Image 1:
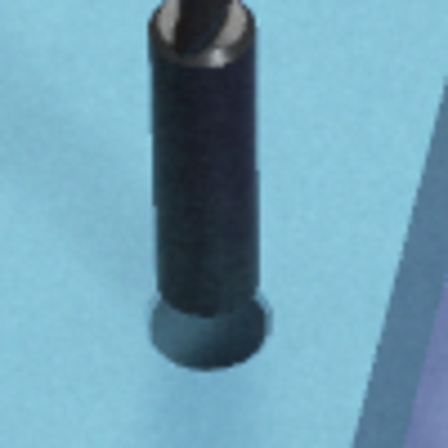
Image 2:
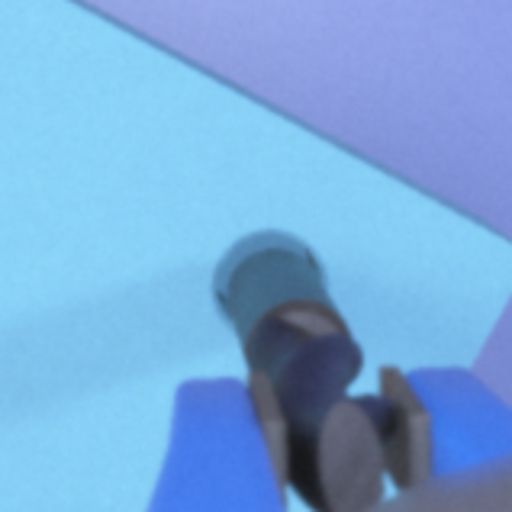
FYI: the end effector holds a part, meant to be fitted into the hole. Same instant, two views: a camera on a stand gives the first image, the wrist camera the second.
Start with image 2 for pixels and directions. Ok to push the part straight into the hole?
Yes. It's lined up and straight, so guide it straight in.
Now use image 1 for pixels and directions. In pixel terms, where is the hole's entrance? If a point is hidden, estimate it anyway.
[207, 321]
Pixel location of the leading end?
[208, 285]
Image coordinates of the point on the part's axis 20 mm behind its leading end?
[204, 126]
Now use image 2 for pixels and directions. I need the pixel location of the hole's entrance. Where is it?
[270, 287]
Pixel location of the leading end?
[273, 293]
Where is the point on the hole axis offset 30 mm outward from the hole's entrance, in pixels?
[295, 341]
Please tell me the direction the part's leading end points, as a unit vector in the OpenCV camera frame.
[-0.07, -0.14, 0.99]
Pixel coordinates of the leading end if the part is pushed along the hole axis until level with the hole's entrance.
[269, 286]
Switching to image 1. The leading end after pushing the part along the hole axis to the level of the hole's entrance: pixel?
[208, 320]
